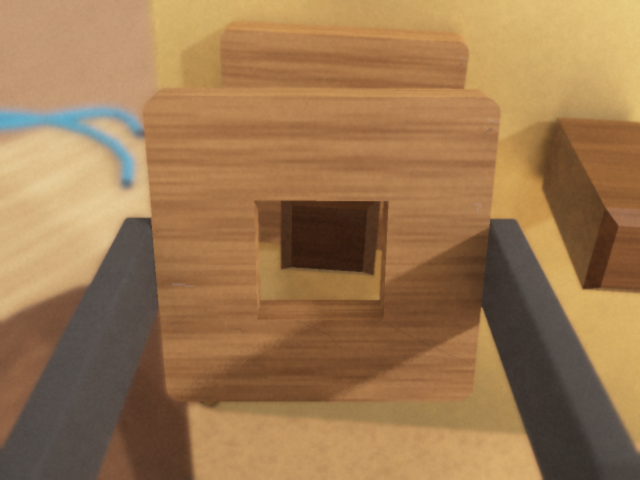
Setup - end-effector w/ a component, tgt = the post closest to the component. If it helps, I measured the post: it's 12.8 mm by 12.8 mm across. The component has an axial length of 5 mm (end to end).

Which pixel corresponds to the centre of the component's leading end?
[320, 244]
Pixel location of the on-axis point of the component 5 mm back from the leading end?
[320, 261]
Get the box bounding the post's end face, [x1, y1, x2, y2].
[291, 205, 367, 272]
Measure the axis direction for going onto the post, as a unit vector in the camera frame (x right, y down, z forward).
[0.07, -0.53, 0.84]
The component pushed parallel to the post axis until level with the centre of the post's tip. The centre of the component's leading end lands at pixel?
[324, 215]
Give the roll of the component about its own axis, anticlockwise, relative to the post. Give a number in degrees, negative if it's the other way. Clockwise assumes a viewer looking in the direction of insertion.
2
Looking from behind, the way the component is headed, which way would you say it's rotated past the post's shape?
Counterclockwise.
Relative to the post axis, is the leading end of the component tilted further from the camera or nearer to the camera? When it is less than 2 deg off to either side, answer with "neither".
further
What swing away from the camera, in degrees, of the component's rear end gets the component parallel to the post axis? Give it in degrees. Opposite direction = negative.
11
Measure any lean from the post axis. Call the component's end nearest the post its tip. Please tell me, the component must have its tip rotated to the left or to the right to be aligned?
To the right.
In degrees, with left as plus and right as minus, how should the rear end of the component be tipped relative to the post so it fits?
+4°
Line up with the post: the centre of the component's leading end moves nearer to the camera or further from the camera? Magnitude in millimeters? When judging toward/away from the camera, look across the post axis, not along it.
further, 3.5 mm
